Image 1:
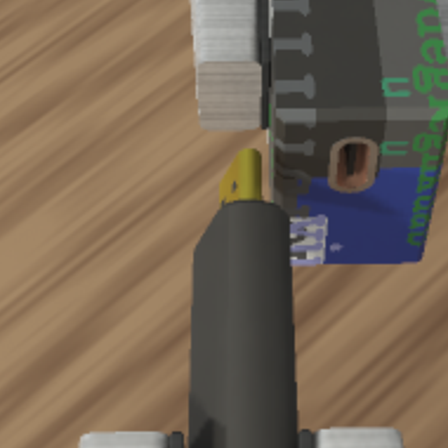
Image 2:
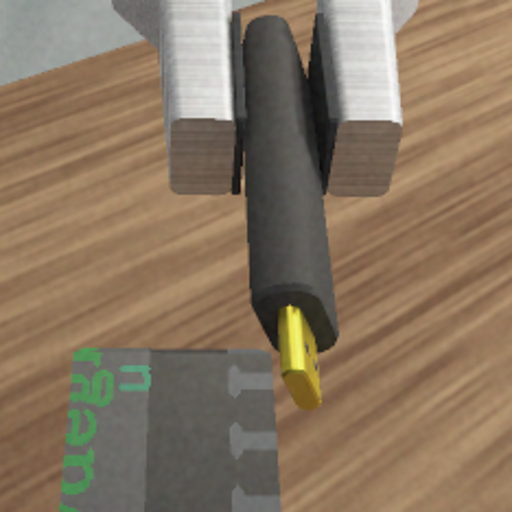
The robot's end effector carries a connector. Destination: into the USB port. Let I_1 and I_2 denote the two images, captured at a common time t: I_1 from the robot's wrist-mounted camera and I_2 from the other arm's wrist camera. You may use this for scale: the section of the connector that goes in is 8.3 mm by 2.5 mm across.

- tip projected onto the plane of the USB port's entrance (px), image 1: (240, 166)

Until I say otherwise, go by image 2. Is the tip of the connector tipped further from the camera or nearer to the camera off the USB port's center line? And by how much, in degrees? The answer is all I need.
0°
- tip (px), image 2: (301, 391)

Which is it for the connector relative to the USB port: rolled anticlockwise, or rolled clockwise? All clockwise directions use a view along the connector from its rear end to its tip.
clockwise

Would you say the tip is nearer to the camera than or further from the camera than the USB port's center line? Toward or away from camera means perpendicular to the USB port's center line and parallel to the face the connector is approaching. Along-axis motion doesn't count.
further

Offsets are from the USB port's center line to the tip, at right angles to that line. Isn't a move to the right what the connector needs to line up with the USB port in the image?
No

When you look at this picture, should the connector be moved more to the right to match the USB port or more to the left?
left
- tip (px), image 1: (240, 167)
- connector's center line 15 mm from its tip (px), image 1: (241, 312)
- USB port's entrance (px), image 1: (352, 165)

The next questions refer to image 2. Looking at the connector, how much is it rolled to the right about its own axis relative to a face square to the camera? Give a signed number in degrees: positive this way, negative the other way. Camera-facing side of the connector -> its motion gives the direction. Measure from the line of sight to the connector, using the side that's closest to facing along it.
-11
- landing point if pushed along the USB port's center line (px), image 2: (301, 393)

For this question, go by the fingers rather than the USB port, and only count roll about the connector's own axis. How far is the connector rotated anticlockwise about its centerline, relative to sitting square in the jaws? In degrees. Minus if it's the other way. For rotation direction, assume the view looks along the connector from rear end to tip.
-19
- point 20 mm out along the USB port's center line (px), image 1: (370, 365)
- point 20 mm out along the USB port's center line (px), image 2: (181, 216)
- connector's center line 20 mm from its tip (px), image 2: (287, 216)
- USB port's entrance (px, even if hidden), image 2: (180, 392)

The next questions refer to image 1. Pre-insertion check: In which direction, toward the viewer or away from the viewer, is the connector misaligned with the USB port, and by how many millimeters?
Toward the viewer, 0.7 mm
